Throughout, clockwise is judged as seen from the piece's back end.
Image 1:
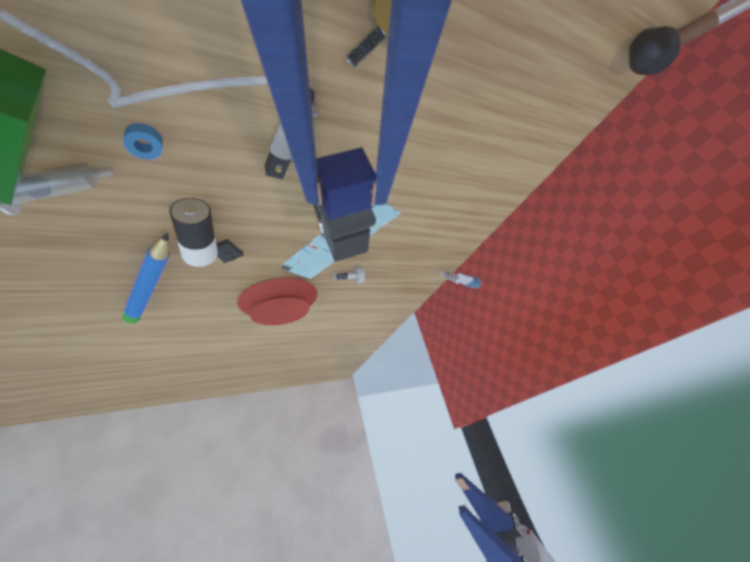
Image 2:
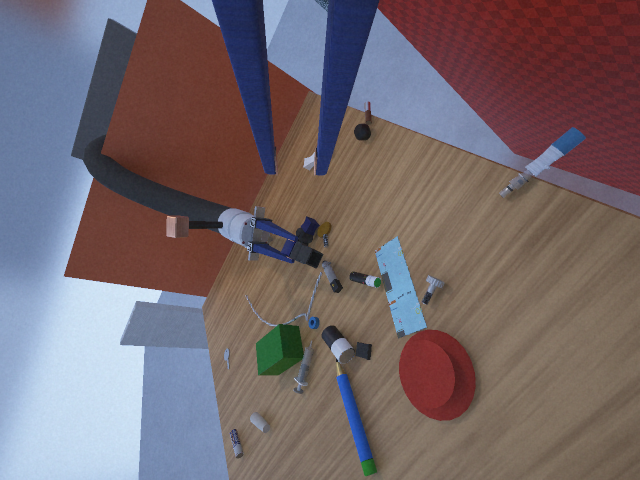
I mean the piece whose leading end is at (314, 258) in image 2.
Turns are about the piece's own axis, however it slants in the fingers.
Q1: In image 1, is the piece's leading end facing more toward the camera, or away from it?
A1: Away
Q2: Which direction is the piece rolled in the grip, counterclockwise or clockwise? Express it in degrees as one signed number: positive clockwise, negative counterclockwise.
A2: -20
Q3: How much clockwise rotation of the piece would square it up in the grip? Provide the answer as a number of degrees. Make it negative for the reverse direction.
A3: 20
